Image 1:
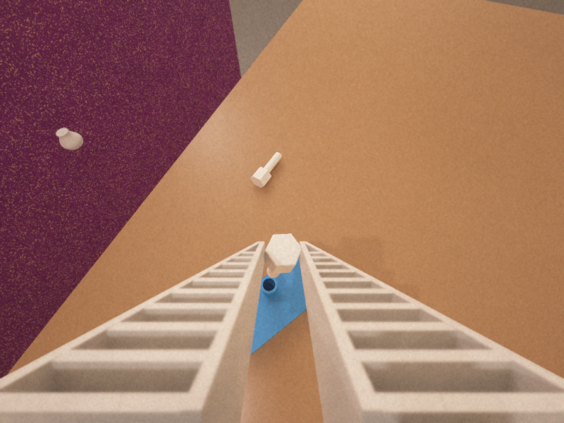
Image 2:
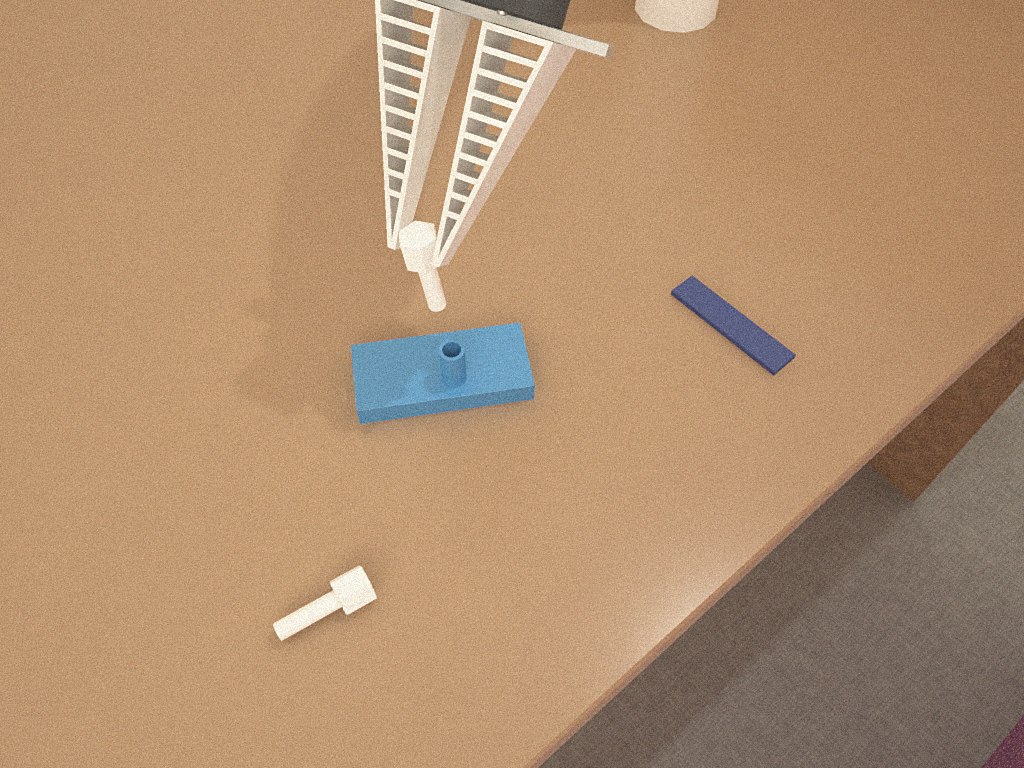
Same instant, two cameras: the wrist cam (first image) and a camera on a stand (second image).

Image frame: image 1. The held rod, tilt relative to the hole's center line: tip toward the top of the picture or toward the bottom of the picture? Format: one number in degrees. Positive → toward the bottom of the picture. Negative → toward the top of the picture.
0

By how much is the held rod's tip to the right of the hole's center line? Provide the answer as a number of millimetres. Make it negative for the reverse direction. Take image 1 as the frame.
+5.2

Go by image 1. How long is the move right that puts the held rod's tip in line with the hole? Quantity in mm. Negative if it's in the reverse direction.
-5.2

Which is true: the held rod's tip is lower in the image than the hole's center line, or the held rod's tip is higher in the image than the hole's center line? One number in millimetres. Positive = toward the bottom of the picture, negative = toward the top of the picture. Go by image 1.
-2.4

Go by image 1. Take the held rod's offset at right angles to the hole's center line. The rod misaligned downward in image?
No

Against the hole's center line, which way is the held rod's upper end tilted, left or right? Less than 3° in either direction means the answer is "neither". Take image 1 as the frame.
Right

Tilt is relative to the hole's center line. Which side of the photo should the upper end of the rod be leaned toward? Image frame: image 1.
The left.

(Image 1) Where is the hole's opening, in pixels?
[268, 284]

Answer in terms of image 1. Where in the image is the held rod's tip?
[273, 271]

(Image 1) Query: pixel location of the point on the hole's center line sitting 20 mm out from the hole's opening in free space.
[267, 280]

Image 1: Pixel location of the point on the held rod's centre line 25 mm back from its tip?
[277, 262]

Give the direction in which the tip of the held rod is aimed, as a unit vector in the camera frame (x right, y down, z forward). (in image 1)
[-0.15, 0.45, 0.88]

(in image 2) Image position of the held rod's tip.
[437, 305]

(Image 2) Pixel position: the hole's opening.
[451, 349]

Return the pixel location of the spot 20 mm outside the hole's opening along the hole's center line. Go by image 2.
[449, 329]

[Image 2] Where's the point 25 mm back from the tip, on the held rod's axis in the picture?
[428, 273]

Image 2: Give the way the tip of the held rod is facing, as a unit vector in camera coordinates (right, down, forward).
[0.12, 0.60, 0.79]

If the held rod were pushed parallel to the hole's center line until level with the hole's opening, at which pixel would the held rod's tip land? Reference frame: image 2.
[442, 349]

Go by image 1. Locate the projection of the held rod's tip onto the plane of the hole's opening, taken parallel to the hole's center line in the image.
[274, 281]

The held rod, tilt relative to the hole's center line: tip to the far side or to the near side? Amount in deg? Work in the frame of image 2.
4° to the near side

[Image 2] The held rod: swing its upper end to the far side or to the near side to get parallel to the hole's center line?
Near side
